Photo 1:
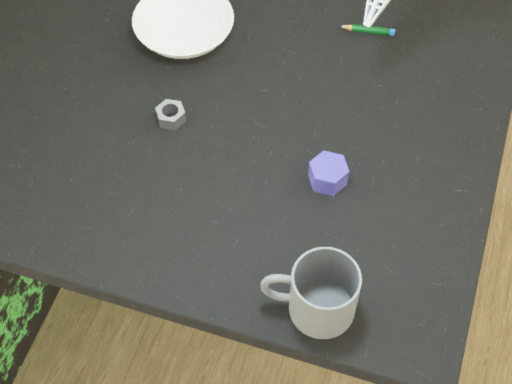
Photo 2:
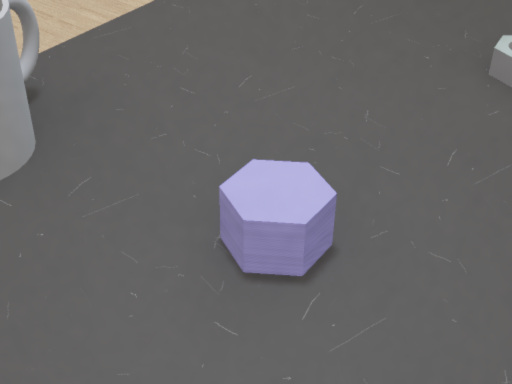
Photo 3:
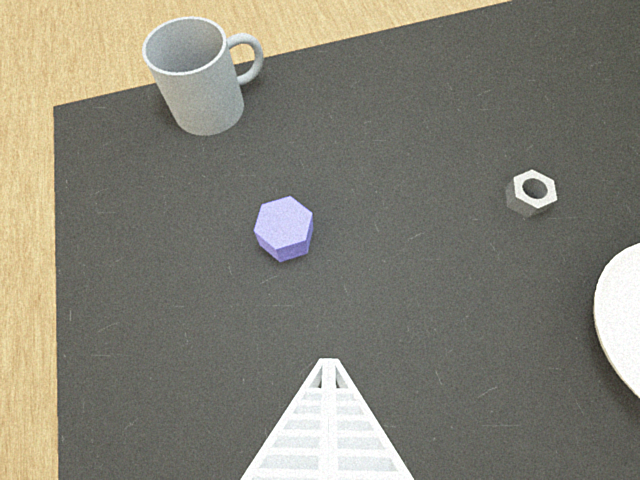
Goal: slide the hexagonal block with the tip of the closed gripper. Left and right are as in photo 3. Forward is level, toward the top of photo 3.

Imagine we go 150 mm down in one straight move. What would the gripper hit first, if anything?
Nothing
